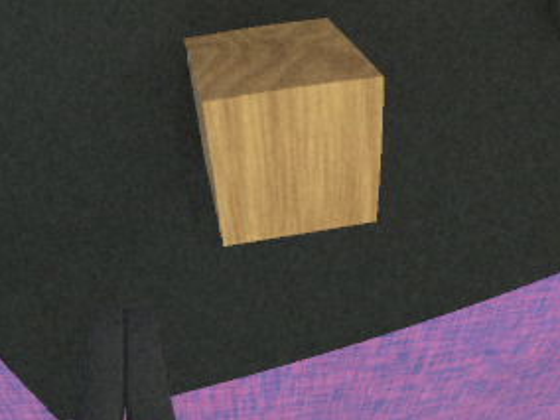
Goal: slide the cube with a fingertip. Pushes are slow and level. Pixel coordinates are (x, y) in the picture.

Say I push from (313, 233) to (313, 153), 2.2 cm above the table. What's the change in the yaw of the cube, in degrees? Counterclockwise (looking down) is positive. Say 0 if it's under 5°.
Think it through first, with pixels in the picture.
In the picture, it goes mostly up.
The center of mass is at (280, 124). Projected to the push's height, it's at (275, 116).
The push's line passes right of the center of mass.
Pushing up, right of the center of mass, turns it counterclockwise.
Answer: 6
